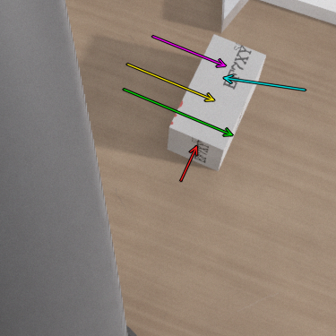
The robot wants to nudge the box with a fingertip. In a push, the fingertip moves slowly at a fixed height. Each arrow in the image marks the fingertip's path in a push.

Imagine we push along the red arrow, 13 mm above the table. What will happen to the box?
It slides along with almost no turn.
